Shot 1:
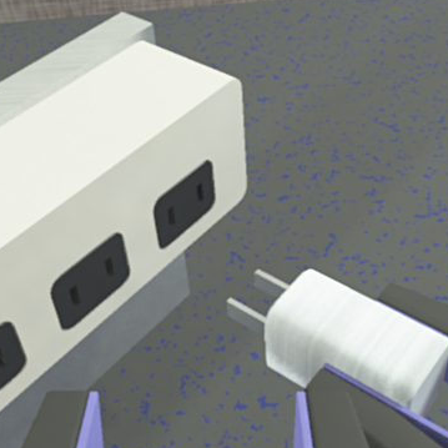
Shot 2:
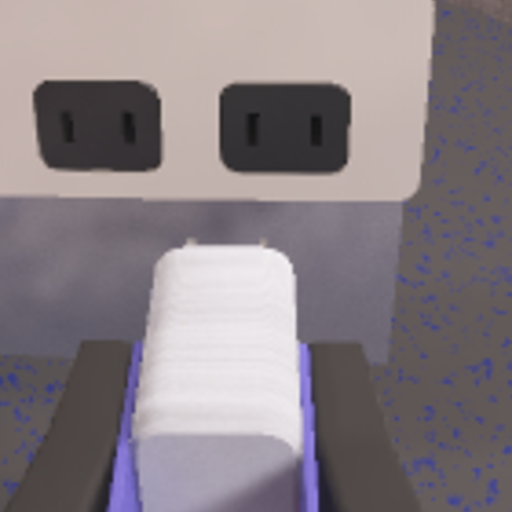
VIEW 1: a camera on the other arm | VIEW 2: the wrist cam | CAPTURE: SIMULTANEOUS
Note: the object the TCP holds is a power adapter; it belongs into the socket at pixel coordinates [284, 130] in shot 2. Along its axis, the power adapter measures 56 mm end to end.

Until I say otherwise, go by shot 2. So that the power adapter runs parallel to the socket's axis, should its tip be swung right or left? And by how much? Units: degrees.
Right, 1°

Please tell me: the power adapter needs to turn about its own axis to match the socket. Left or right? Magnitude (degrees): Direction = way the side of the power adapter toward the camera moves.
0°

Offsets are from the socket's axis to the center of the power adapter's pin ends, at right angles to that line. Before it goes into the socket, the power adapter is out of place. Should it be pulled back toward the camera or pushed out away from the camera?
Pulled back

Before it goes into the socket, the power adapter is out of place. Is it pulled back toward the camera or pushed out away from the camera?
Pushed out

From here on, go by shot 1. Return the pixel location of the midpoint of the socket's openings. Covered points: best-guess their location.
[186, 204]

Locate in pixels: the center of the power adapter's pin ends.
[242, 291]

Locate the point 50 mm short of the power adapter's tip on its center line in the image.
[404, 381]

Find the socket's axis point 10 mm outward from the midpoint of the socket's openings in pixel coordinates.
[211, 218]

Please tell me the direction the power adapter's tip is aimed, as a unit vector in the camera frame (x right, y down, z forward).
[-0.78, -0.38, 0.49]

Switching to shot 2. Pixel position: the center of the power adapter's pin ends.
[227, 252]

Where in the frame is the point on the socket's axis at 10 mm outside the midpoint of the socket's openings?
[284, 154]

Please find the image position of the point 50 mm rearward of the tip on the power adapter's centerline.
[218, 459]

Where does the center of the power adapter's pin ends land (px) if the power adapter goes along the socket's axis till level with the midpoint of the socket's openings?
[234, 171]

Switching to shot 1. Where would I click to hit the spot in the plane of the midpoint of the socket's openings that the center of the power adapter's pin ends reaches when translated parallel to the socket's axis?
[166, 247]

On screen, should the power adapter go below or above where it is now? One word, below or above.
above

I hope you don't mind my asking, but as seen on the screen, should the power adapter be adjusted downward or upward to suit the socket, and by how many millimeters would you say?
Upward, 13.9 mm
